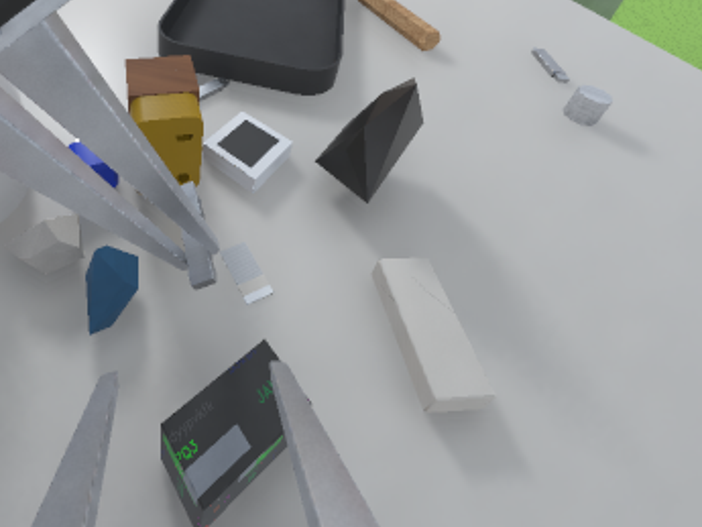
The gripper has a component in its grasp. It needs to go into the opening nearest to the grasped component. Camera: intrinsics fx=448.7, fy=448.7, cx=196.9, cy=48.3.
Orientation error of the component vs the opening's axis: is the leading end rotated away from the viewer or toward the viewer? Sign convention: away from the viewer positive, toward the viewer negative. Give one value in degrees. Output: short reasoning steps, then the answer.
If it were straight, the component would be seen about 53° from end-on
It's seen about 58° from end-on
Its rear end leans 58 - 53 = 5° away from the viewer, so its leading end points toward the viewer
=> -5
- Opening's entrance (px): [184, 137]
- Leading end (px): [186, 186]
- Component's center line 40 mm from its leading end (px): [202, 272]
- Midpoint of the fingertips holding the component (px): [202, 256]
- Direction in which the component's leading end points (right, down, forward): [-0.18, -0.64, 0.75]
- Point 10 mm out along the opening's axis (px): [187, 152]
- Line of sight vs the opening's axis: 47 degrees
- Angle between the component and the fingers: 102 degrees
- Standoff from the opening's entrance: 29.5 mm
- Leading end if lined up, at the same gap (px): [193, 184]
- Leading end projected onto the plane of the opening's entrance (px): [177, 139]
